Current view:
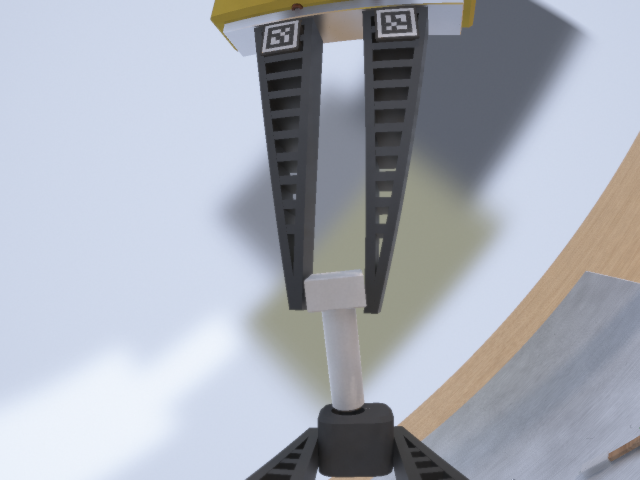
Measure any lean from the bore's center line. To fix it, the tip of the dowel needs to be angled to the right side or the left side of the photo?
It needs to be angled to the left side.
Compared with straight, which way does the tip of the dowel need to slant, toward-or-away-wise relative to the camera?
Toward the camera
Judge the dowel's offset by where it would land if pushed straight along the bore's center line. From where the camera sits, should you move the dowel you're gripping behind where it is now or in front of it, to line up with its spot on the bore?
In front
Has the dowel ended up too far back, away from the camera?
Yes
